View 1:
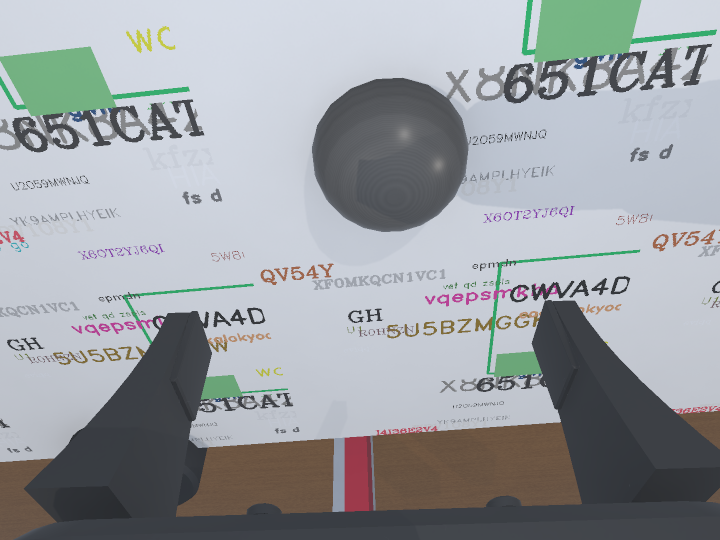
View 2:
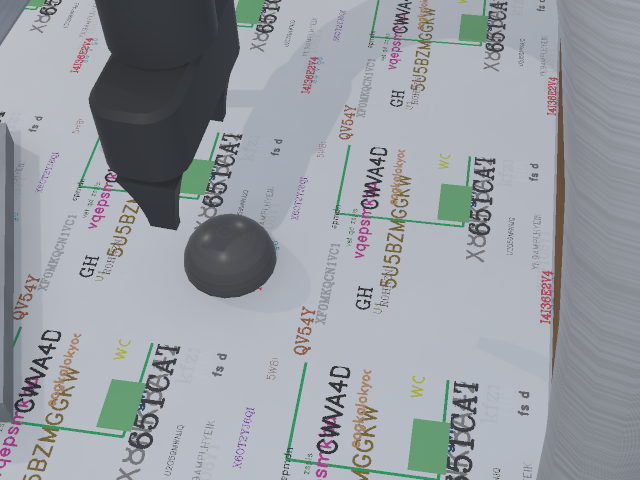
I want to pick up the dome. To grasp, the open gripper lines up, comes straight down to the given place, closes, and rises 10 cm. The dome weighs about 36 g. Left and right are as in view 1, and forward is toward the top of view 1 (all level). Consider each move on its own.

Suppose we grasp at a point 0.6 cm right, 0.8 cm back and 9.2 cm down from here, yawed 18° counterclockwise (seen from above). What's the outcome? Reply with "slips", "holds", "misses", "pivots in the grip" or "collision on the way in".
holds

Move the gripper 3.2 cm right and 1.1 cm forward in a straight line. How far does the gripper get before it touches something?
All the way
